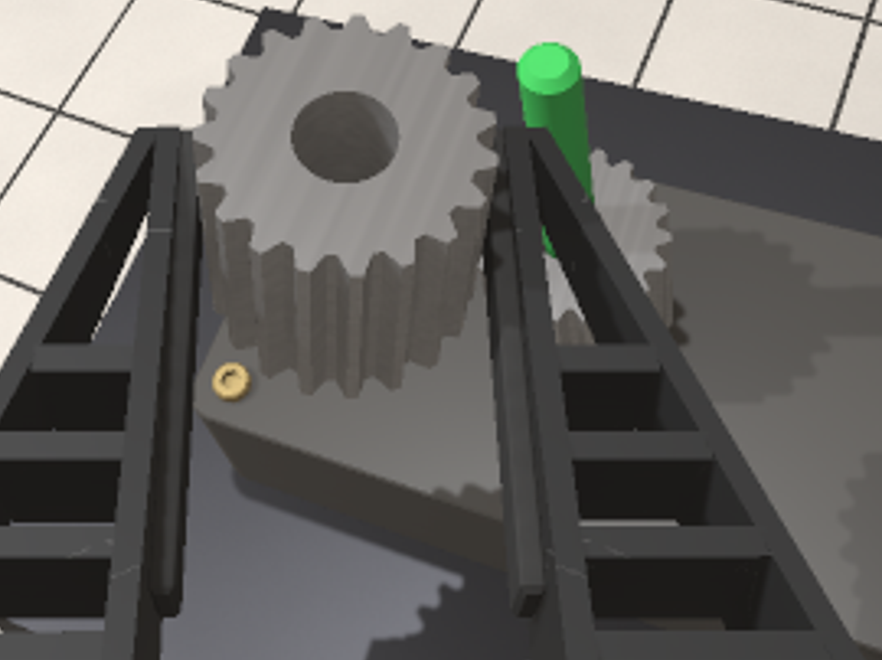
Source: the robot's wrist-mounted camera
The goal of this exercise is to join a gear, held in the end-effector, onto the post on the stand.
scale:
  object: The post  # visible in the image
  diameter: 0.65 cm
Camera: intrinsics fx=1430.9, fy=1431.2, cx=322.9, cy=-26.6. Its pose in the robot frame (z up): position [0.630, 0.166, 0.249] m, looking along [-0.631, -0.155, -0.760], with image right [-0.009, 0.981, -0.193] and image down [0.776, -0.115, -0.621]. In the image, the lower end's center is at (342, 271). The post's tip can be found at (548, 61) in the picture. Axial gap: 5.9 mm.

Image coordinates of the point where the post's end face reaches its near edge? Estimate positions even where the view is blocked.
(553, 78)
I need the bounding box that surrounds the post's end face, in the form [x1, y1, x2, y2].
[527, 45, 569, 79]
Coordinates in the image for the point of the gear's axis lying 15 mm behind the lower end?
(344, 186)
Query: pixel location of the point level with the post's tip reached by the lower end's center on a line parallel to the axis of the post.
(353, 300)
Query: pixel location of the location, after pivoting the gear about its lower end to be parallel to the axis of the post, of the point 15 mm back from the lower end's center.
(308, 187)
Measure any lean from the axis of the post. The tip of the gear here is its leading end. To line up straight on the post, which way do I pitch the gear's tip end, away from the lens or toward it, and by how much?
Toward the lens, 2.2°
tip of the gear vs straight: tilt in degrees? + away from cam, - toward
+2.2°
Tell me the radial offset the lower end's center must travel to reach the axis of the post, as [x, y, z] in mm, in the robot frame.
[-24.7, 20.2, 0.0]
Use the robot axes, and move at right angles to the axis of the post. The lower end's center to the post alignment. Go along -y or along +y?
+y
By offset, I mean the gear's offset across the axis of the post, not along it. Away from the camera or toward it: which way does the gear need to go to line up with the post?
away
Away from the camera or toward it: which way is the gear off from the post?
toward
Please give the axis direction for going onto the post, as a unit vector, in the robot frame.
[0.00, 0.00, -1.00]
